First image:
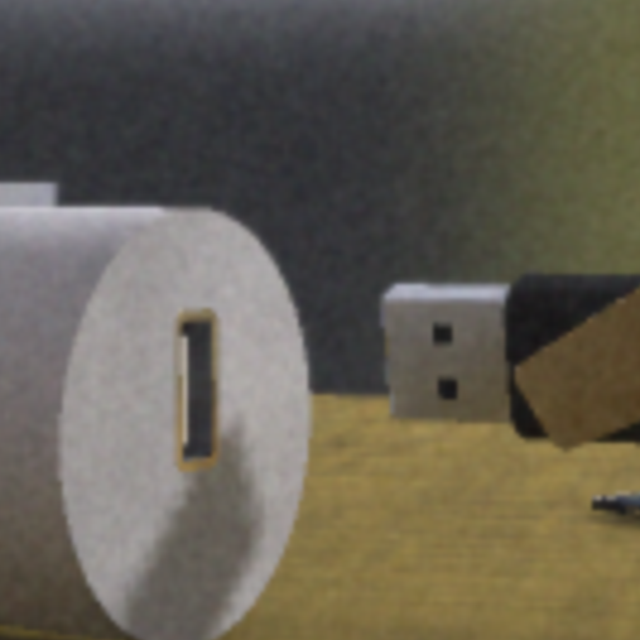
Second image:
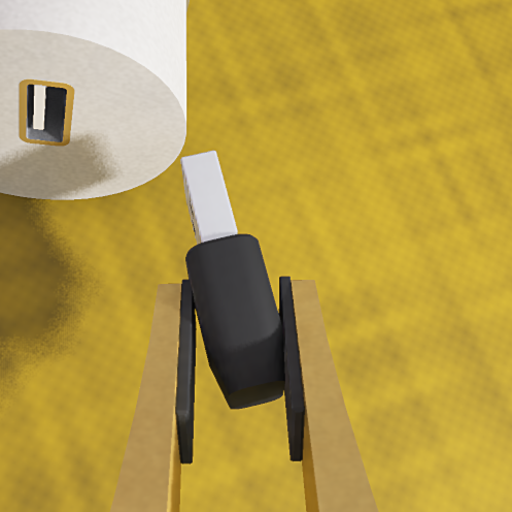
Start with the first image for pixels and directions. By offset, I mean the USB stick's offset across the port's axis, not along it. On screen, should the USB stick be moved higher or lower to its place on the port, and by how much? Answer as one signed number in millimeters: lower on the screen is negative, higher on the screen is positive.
-4.4 mm

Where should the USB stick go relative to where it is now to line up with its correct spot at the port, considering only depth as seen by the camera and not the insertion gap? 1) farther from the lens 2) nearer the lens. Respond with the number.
2

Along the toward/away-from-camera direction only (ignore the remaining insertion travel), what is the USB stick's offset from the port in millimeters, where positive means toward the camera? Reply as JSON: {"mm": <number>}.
{"mm": -19.7}

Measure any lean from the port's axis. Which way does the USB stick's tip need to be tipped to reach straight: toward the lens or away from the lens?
Away from the lens, by 13°.

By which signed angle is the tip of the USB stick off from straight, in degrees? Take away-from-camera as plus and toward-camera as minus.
-13°
